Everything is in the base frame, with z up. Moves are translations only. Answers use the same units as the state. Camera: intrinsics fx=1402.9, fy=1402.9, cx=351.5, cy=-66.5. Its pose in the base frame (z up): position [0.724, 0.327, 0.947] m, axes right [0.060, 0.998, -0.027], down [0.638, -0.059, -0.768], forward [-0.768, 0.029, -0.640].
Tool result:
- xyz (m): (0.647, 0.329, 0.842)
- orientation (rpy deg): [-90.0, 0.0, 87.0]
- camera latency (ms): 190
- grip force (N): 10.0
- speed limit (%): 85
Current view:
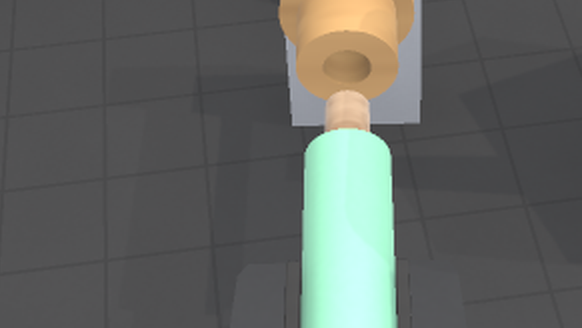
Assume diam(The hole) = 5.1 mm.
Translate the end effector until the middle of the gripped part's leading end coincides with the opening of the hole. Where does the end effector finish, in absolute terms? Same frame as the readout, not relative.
(0.642, 0.329, 0.842)
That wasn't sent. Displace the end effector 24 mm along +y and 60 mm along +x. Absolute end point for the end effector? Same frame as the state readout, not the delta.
(0.707, 0.353, 0.842)
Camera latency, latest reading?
190 ms
